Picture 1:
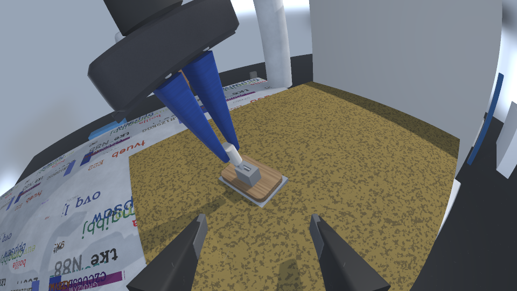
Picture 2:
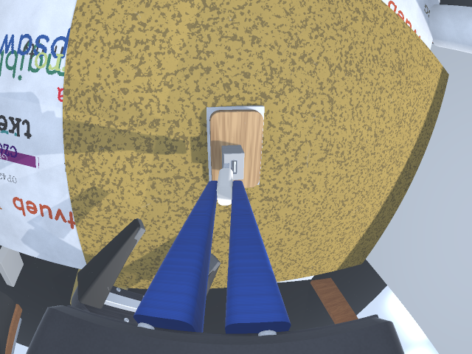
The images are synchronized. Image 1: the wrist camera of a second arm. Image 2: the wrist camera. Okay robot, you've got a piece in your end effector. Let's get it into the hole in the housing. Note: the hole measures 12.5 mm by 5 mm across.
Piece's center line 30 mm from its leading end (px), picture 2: (225, 191)
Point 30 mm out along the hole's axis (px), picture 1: (239, 149)
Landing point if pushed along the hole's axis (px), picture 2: (226, 166)
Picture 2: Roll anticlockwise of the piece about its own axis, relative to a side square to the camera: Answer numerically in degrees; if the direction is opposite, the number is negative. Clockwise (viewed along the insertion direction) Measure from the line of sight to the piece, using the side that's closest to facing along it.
7
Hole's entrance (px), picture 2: (233, 167)
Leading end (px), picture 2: (227, 170)
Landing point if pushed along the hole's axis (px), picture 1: (241, 171)
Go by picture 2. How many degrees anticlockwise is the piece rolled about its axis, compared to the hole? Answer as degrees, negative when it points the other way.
2
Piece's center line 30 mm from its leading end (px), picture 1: (229, 150)
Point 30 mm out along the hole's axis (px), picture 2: (239, 186)
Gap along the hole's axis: 7.0 mm
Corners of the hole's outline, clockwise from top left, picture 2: (230, 160), (237, 160), (236, 173), (230, 174)
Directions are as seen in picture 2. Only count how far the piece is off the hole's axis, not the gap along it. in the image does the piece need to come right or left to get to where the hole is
right
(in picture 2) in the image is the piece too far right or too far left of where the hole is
too far left
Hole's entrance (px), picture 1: (246, 168)
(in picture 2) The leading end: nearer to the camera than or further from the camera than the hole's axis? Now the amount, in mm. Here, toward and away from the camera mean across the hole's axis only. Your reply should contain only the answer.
Nearer, 2.9 mm
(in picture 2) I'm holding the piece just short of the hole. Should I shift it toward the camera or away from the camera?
I should shift it away from the camera.
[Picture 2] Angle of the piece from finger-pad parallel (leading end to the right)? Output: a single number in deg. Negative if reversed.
0
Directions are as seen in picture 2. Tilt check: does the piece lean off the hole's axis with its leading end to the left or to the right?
Right
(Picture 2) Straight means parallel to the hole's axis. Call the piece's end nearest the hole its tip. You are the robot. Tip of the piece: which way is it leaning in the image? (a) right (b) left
a
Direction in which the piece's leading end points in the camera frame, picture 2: [0.01, -0.49, 0.87]
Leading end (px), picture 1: (239, 167)
